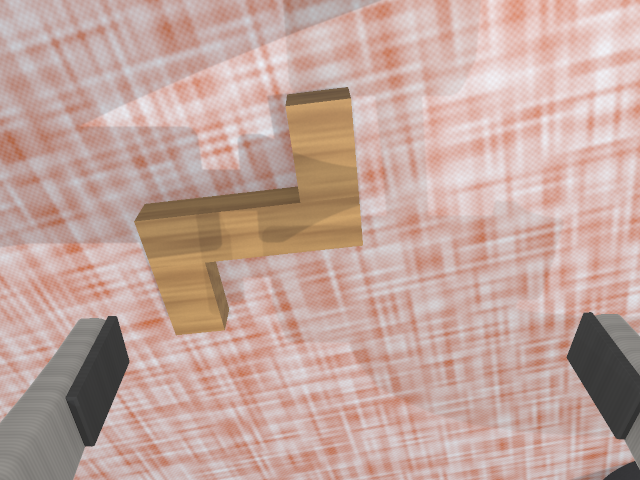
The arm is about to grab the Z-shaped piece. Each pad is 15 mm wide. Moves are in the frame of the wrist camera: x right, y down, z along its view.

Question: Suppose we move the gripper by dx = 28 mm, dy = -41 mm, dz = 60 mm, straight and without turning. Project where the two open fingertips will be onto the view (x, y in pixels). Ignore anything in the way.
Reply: [268, 192] and [566, 192]

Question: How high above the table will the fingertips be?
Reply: 40 mm

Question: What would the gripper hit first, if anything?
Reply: Nothing

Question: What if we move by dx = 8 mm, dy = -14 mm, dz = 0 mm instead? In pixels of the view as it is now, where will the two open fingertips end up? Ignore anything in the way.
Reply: [157, 282] and [606, 279]

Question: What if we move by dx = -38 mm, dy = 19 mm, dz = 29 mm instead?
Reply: [35, 382] and [398, 378]
